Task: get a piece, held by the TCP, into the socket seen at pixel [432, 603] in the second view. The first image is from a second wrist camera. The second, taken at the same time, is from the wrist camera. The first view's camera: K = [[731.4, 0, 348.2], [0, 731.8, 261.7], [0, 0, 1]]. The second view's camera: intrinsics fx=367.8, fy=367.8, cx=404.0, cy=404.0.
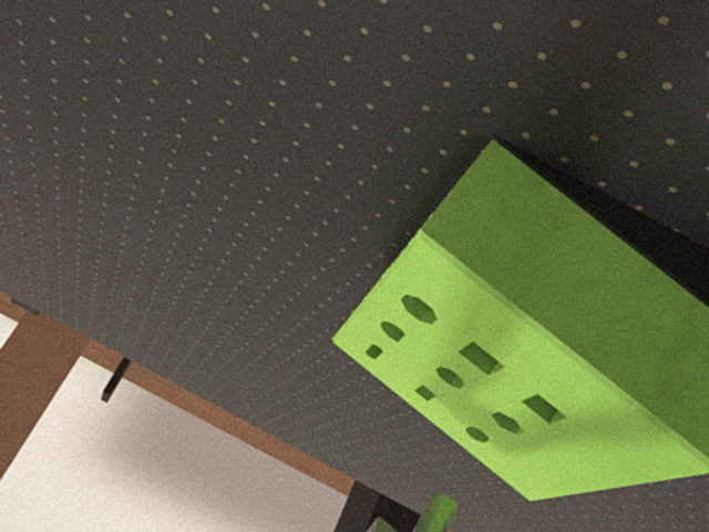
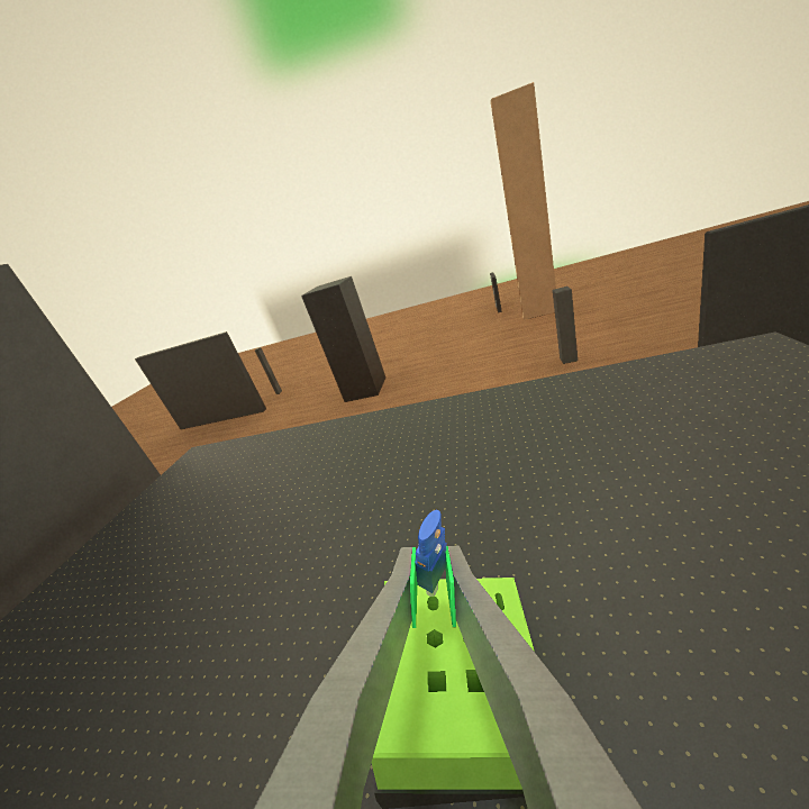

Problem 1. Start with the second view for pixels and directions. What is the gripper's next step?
Tilt the piece's tail end 15 degrees away from the camera, pivoting on its tip. Turn it 30 degrees counterclockwise, as seen from its tail end. Move the piece 7.9 mm away from the camera. Then push it straight in.
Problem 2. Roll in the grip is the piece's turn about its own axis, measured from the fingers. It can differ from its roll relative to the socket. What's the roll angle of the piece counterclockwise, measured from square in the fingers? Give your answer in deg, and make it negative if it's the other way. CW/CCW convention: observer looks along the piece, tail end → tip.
-30
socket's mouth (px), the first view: (477, 434)
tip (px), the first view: (445, 501)
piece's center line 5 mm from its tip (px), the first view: (435, 519)
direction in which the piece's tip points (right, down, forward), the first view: [0.50, -0.57, 0.65]
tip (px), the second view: (432, 589)
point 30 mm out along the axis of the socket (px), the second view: (430, 560)
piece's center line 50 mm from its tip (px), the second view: (430, 531)
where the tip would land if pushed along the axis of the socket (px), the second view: (433, 618)
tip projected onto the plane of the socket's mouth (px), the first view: (490, 429)
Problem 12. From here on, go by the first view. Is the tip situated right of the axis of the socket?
yes
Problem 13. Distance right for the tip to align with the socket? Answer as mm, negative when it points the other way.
-1.9
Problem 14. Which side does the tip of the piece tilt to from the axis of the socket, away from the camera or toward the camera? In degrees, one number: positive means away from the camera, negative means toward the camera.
14
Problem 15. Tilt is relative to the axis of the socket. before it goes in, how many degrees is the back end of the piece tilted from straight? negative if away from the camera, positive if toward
+14°
